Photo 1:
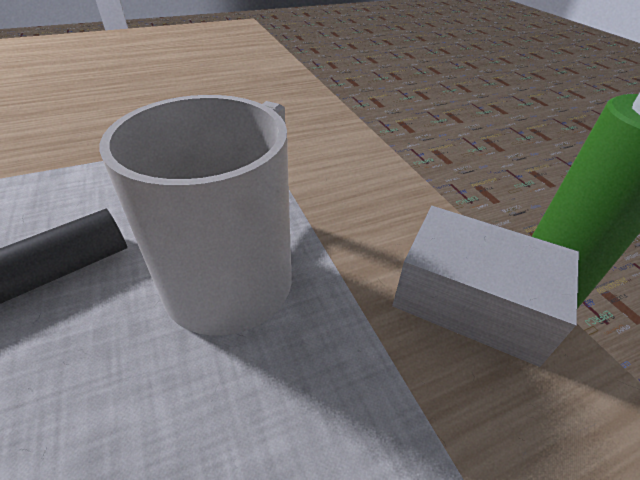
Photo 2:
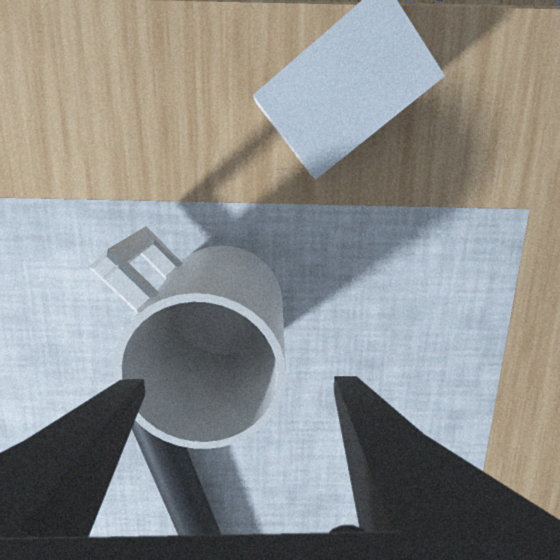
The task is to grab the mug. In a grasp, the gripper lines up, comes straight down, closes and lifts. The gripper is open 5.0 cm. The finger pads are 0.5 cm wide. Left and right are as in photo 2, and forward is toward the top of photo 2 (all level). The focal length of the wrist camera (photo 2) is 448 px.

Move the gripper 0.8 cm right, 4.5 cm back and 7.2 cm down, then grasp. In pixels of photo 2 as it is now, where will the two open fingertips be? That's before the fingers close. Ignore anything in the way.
(217, 394) and (328, 393)

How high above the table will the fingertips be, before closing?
8.4 cm

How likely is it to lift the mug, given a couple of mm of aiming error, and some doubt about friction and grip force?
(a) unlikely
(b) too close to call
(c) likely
c
